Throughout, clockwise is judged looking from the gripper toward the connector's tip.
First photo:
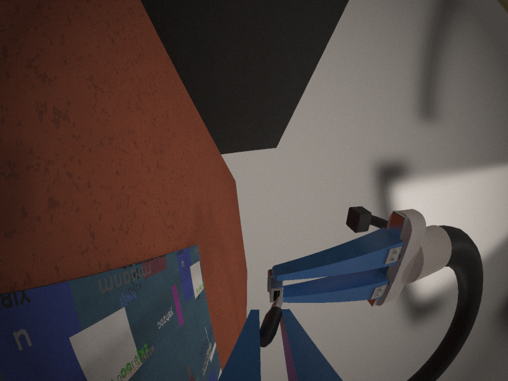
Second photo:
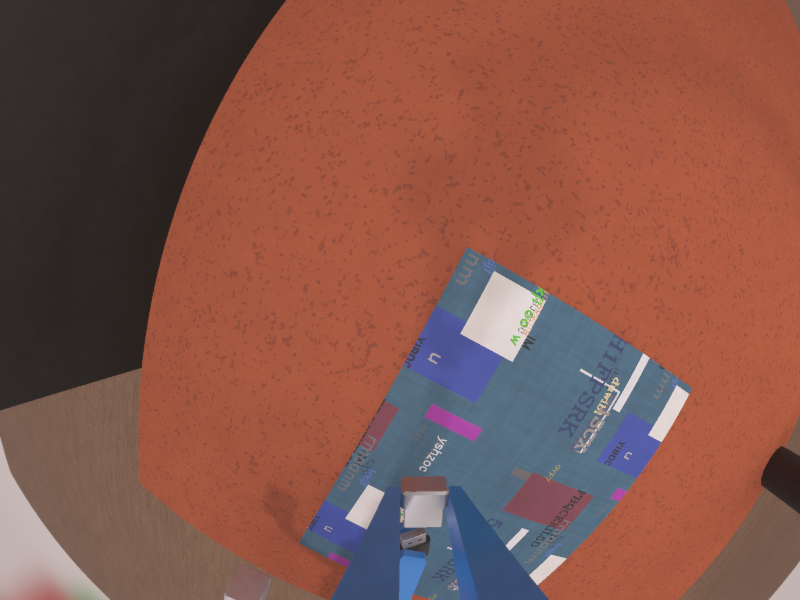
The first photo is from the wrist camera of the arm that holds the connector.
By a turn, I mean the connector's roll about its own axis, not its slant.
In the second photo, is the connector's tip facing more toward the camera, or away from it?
Toward
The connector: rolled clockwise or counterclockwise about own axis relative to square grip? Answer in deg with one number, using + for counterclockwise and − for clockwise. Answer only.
-21
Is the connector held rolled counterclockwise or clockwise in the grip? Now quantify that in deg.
Clockwise, 21°
